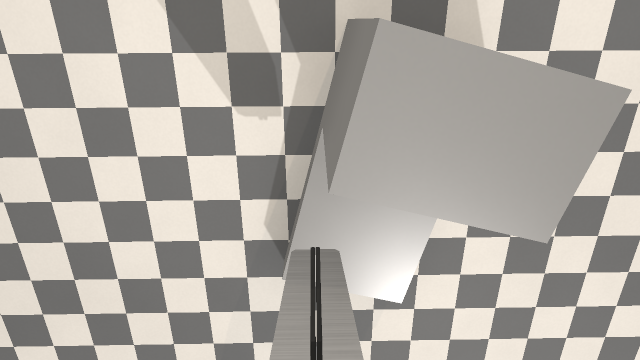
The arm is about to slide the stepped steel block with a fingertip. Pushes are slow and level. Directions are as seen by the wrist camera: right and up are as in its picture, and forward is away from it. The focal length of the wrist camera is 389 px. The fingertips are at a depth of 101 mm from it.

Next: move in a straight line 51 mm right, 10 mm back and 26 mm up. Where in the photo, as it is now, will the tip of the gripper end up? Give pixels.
(533, 155)

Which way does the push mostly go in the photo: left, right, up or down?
right

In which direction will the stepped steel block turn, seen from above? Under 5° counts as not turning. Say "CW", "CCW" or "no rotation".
CCW

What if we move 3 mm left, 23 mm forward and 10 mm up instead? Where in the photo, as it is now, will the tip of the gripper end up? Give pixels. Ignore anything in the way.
(308, 214)

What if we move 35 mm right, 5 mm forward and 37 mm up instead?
(444, 119)
